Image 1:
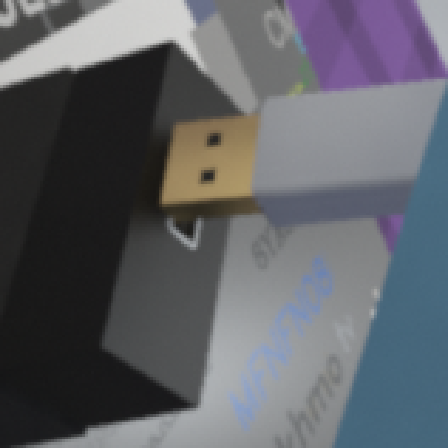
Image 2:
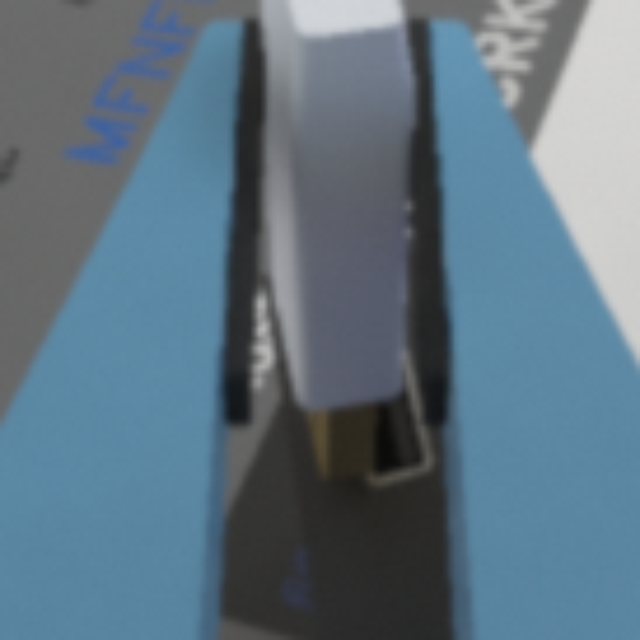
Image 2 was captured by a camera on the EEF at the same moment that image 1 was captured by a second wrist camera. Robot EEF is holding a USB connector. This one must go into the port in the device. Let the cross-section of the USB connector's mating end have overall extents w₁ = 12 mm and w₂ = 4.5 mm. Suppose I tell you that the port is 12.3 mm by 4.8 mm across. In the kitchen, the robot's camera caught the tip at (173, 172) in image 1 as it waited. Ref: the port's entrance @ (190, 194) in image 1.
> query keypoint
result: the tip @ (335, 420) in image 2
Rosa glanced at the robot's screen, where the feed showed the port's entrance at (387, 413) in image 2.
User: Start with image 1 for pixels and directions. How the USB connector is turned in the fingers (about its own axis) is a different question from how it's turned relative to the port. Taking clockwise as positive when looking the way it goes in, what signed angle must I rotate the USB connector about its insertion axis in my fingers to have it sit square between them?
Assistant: 11°
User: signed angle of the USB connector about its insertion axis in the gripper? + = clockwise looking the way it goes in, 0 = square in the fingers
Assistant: -11°
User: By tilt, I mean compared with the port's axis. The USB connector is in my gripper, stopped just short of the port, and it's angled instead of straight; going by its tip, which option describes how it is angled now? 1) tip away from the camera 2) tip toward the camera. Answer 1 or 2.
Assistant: 2
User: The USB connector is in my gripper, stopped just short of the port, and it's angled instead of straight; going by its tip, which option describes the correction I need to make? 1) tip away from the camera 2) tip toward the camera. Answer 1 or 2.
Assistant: 1
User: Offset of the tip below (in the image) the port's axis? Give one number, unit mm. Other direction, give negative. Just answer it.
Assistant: -3.2
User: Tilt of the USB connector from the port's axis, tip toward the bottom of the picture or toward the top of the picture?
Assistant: up
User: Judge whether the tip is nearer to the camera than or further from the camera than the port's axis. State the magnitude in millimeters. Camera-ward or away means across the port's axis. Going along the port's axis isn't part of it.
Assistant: 3.4 mm nearer
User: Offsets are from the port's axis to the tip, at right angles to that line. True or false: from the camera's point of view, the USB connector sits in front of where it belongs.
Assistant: True
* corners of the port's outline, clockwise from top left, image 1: (187, 145), (208, 164), (193, 245), (170, 226)
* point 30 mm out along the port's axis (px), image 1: (403, 138)
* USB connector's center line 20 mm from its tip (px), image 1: (330, 156)
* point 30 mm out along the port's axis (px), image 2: (305, 202)
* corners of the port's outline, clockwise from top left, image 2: (350, 364), (401, 350), (427, 465), (373, 480)
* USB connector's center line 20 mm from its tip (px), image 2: (335, 276)
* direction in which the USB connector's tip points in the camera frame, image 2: [0.00, 0.74, 0.67]
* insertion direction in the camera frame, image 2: [0.23, 0.70, 0.68]
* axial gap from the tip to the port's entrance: 0.7 mm
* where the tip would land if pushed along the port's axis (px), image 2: (336, 424)
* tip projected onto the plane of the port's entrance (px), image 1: (168, 173)
